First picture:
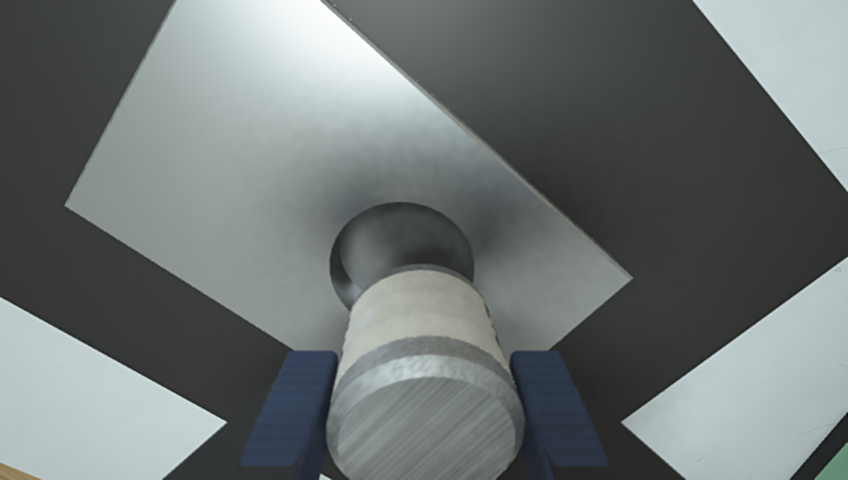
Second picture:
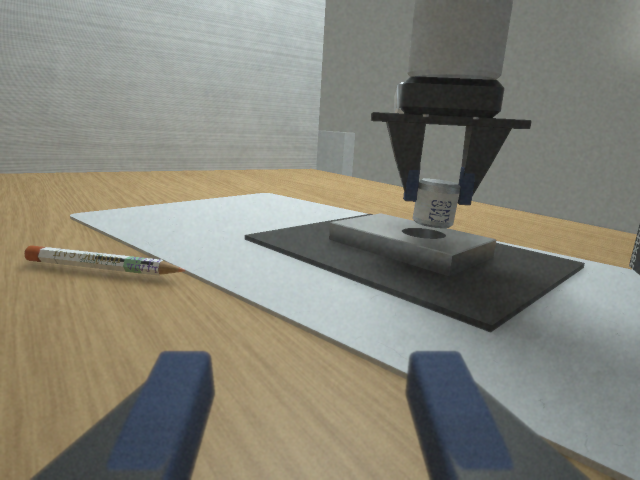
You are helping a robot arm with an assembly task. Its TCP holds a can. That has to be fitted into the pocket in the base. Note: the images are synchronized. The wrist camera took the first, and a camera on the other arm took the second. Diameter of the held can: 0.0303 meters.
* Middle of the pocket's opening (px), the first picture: (402, 271)
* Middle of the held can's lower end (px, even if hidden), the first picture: (419, 321)
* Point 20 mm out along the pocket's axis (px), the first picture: (396, 319)
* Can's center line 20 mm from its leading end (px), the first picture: (423, 386)
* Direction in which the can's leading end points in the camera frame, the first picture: [-0.05, -0.39, 0.92]
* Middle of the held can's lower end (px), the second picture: (432, 223)
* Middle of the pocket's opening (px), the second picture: (423, 233)
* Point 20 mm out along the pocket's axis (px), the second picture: (426, 208)
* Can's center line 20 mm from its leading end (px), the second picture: (436, 197)
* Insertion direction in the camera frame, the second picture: [-0.05, 0.96, 0.26]
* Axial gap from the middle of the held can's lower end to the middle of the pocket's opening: 9.5 mm
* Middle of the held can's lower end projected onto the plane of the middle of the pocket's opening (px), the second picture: (430, 235)
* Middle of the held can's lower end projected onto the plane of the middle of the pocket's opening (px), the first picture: (419, 299)

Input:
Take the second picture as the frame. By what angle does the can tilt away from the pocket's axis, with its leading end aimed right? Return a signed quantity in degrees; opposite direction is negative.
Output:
-3

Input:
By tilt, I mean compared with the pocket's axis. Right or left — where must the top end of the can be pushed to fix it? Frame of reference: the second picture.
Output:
It must be pushed to the left.

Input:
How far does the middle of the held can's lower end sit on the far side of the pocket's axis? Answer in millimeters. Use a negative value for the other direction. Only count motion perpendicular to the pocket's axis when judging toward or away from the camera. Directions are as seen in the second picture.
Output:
-6.6

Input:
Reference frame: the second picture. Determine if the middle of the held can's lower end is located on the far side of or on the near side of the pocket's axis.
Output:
Near side
